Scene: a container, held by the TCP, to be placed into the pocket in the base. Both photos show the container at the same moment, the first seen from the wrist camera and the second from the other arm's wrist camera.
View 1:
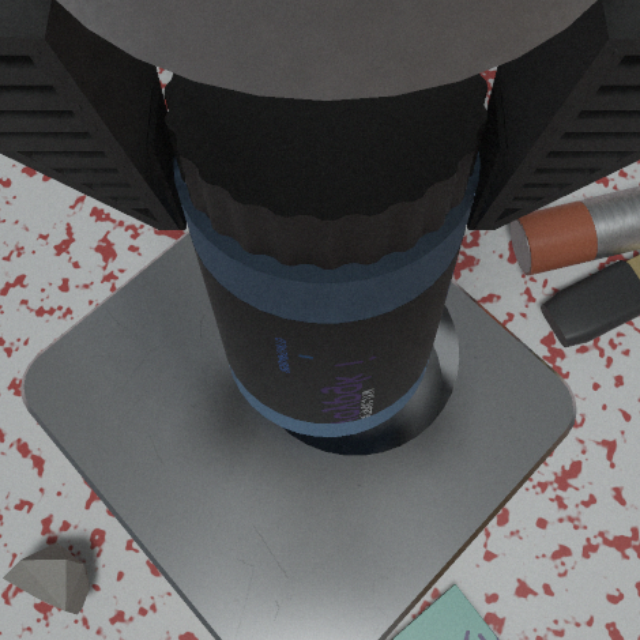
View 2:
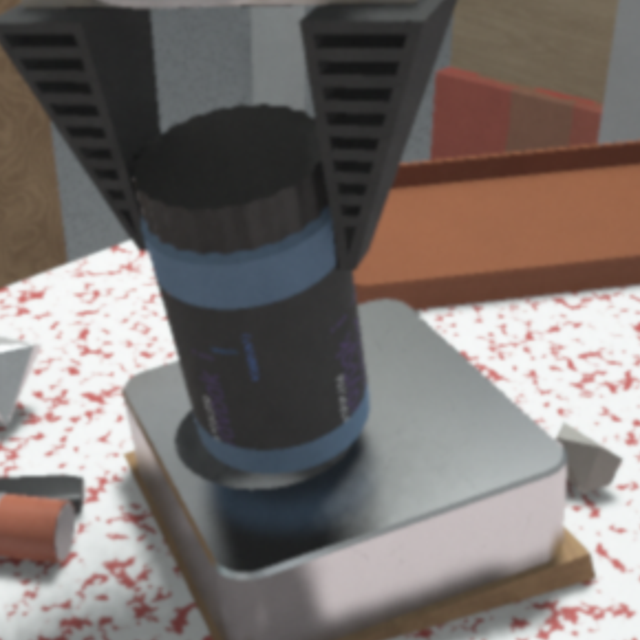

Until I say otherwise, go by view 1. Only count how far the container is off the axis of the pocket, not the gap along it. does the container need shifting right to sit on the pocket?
yes

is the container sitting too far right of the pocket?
no

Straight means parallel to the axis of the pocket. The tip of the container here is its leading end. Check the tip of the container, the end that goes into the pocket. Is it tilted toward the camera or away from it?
Toward the camera
